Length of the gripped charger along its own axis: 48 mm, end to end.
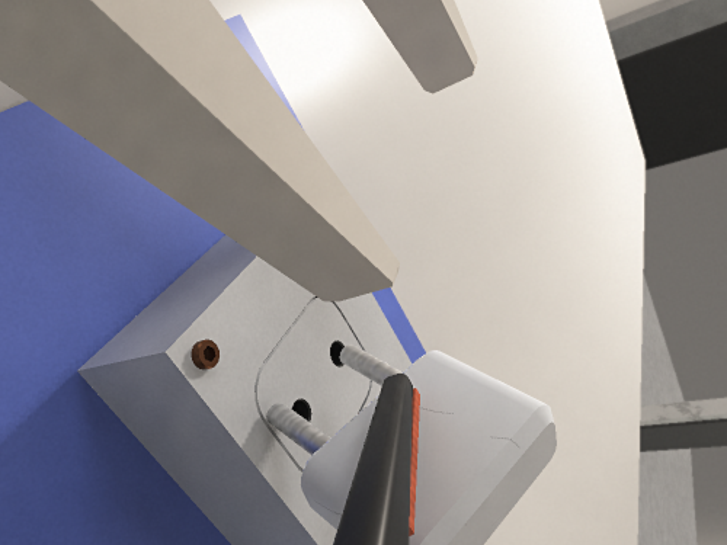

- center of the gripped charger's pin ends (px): [311, 381]
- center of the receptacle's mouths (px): [321, 382]
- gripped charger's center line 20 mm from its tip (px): [379, 424]
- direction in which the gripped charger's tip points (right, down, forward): [-0.74, -0.29, 0.61]
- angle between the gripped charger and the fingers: 48.0 degrees
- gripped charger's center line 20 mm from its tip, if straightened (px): [394, 368]
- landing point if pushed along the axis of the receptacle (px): [292, 384]
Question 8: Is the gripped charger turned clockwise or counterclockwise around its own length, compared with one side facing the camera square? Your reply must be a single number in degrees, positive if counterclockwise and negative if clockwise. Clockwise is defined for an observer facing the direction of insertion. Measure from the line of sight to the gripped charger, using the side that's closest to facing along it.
-24.3
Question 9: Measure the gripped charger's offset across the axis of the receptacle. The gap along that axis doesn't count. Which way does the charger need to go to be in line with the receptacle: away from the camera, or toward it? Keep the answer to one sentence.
It needs to go away from the camera.
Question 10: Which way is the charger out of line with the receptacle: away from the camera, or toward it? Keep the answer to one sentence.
It is out of line toward the camera.
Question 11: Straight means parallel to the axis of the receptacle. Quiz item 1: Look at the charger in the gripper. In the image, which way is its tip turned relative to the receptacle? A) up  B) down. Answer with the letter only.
A
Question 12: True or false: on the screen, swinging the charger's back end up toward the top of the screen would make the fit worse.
False
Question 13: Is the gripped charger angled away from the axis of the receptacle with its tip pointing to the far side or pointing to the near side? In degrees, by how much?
11.7 degrees to the far side
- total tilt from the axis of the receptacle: 30.9 degrees
